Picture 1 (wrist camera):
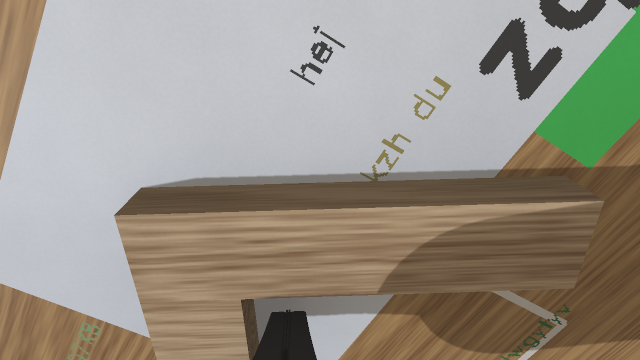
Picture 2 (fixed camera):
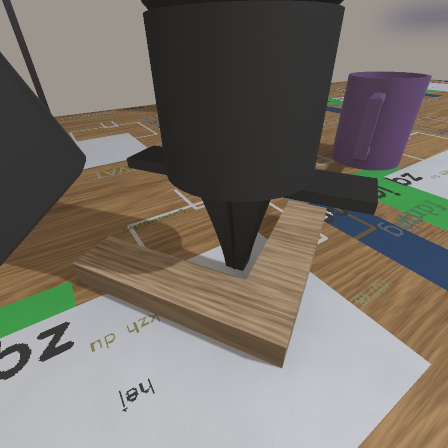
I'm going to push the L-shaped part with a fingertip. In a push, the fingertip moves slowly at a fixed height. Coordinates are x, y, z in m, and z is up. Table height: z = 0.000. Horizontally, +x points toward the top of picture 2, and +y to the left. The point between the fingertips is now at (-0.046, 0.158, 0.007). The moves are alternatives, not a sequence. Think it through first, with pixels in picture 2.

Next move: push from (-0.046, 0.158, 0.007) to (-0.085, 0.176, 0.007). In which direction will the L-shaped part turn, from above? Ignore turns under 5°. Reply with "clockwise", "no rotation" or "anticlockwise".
Center of mass: (232, 269)
Path: (237, 263) to (204, 317)
Looking along the push, its line passes 0.001 m left of the center of mass.
That leaves almost no lever to turn it.
Answer: no rotation

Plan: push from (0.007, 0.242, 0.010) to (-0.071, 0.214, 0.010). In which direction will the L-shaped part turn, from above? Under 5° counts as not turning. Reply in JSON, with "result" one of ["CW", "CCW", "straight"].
Center of mass: (232, 269)
Path: (127, 216) to (136, 292)
Looking along the push, its line passes 0.056 m right of the center of mass.
Pushing on the right turns it counterclockwise.
Answer: {"result": "CCW"}
